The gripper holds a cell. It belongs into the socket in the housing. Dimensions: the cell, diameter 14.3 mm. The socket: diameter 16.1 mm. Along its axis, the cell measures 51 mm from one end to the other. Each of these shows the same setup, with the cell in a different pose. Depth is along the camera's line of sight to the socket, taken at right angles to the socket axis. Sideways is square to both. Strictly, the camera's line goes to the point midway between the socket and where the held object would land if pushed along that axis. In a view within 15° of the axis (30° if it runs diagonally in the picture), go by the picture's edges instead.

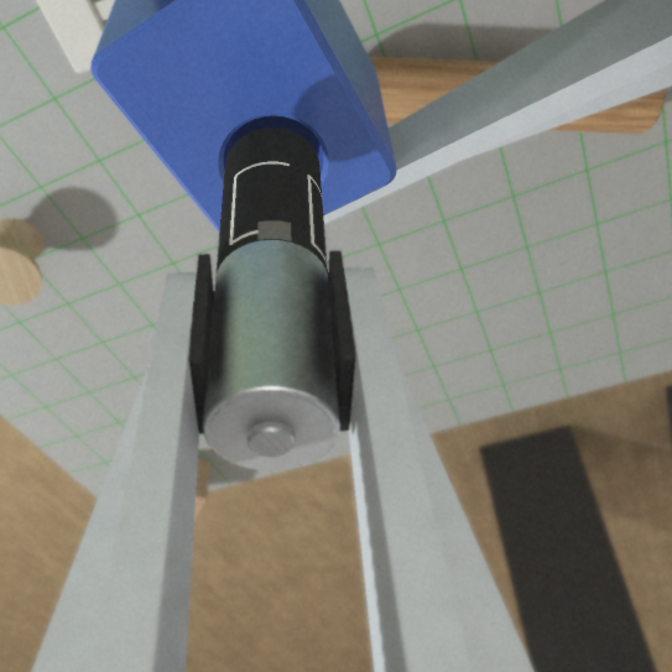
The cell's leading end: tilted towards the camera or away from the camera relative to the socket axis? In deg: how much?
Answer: 0 deg

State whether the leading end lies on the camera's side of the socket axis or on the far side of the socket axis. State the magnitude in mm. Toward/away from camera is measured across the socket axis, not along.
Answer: camera's side, 3.0 mm

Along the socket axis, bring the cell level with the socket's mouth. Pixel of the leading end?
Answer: (272, 147)

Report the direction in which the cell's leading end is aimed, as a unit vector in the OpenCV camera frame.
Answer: [0.02, -0.73, 0.69]

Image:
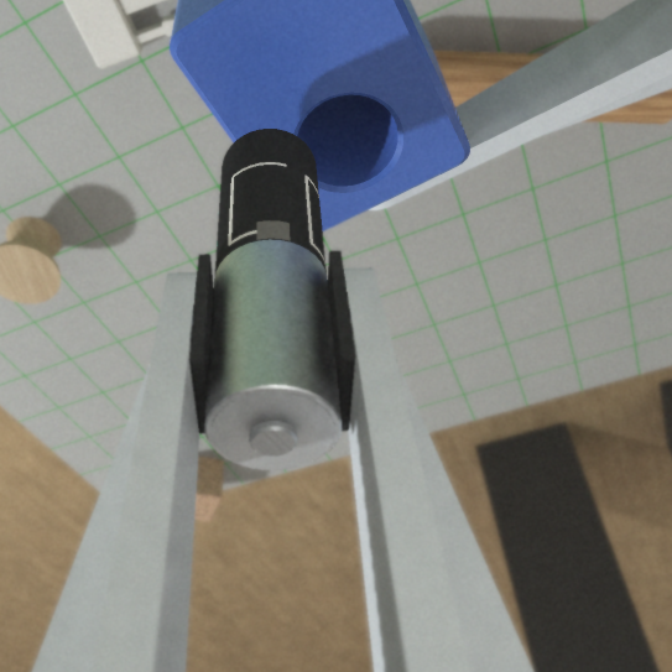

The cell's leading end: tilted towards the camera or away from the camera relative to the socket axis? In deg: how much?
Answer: 0 deg

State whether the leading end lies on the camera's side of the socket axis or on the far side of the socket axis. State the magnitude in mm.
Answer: camera's side, 1.8 mm

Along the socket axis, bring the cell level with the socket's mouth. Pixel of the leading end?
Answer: (268, 145)

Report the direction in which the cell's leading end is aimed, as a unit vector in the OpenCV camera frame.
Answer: [0.00, -0.72, 0.69]

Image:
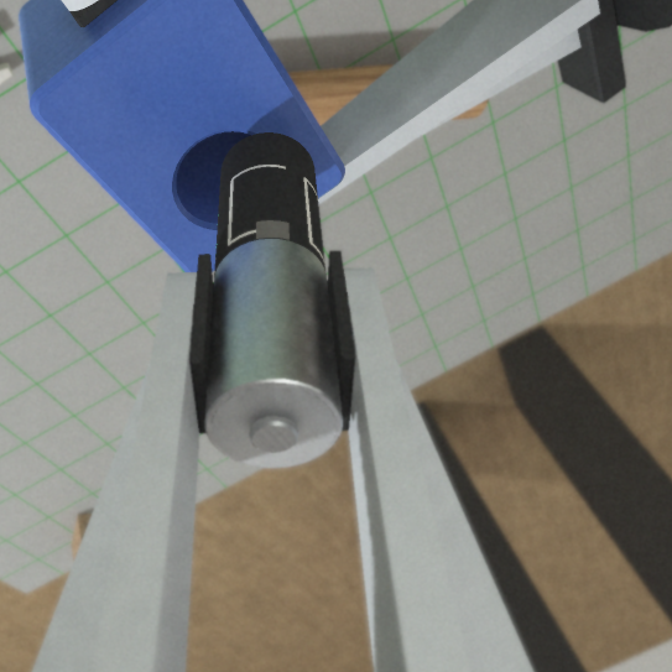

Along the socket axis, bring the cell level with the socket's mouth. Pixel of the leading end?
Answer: (262, 164)

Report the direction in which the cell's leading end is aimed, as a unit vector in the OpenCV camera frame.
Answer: [0.00, -0.70, 0.71]

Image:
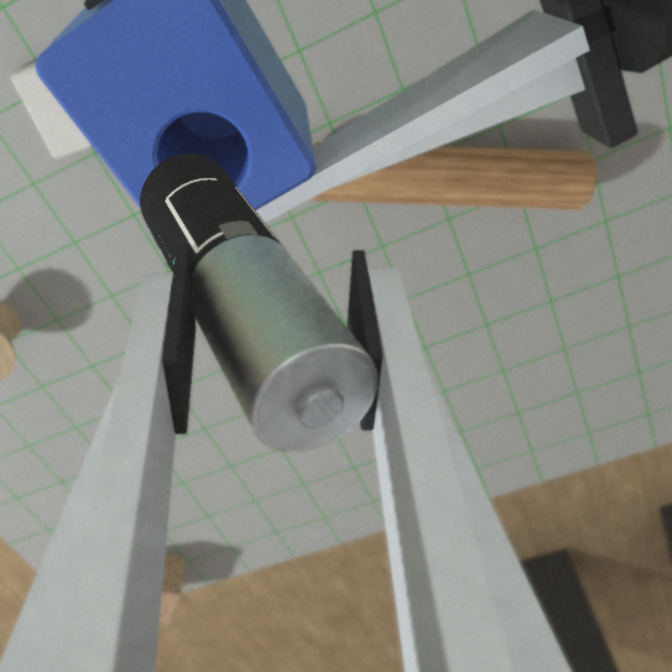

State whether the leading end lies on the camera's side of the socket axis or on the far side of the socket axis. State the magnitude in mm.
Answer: camera's side, 1.1 mm

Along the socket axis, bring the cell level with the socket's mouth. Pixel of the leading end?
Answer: (194, 151)

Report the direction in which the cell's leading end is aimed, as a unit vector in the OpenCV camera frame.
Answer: [-0.34, -0.58, 0.74]

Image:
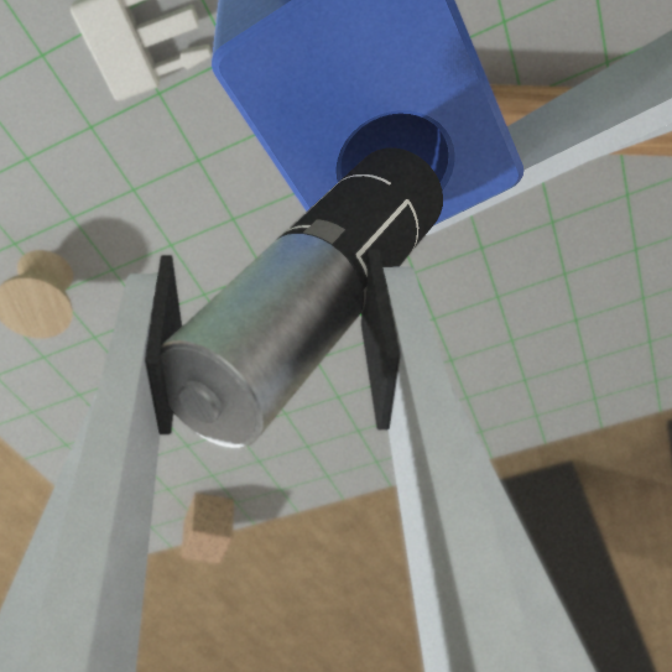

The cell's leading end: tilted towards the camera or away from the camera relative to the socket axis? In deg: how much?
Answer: away, 13 deg

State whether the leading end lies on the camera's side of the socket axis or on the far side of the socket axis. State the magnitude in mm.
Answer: far side, 2.2 mm

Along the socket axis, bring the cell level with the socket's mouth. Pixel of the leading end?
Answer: (394, 180)

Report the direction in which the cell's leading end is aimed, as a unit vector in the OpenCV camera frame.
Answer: [0.53, -0.57, 0.62]

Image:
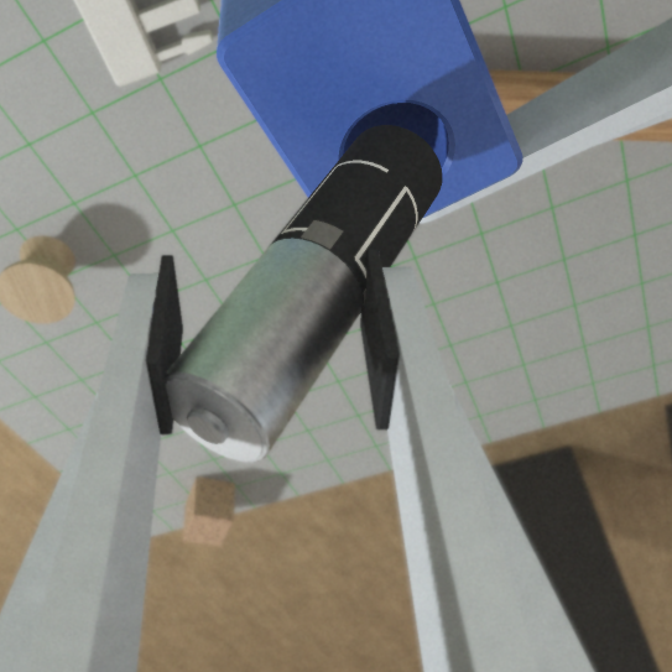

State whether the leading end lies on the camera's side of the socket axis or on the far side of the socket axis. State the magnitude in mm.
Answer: camera's side, 1.9 mm

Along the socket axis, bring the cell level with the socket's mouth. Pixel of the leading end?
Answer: (390, 145)

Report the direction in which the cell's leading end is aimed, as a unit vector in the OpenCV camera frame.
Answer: [0.50, -0.69, 0.52]

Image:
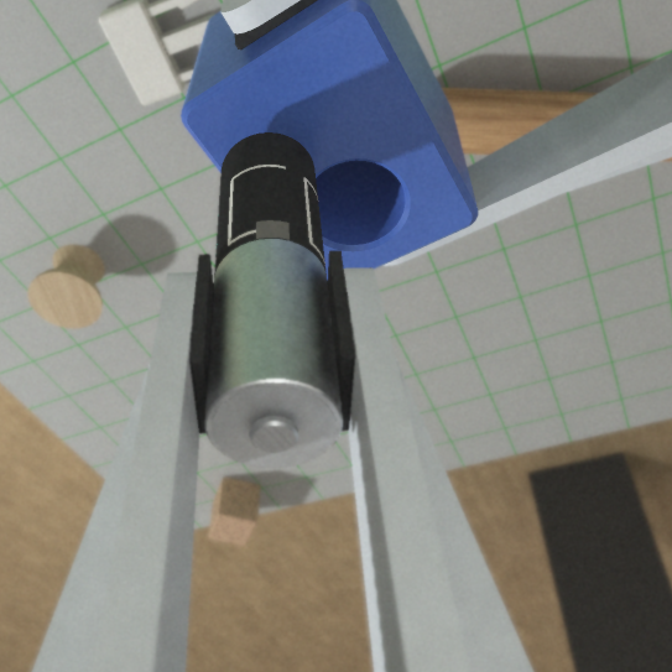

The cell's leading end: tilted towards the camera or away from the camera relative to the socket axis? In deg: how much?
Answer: away, 1 deg

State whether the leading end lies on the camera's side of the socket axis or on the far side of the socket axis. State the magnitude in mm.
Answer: camera's side, 8.0 mm

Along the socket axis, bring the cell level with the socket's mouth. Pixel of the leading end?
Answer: (269, 163)

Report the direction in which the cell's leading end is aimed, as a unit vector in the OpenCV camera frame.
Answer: [0.00, -0.70, 0.71]

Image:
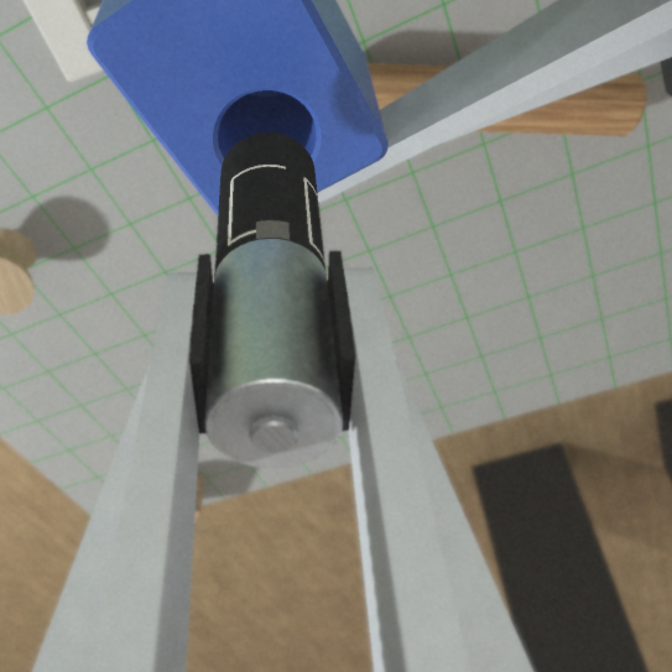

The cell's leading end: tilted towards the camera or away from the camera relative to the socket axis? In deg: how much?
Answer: 0 deg

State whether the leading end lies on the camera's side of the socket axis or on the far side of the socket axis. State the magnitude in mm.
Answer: 0.0 mm

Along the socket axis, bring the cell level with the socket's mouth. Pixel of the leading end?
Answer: (267, 140)

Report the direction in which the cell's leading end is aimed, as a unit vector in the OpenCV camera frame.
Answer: [0.00, -0.70, 0.71]
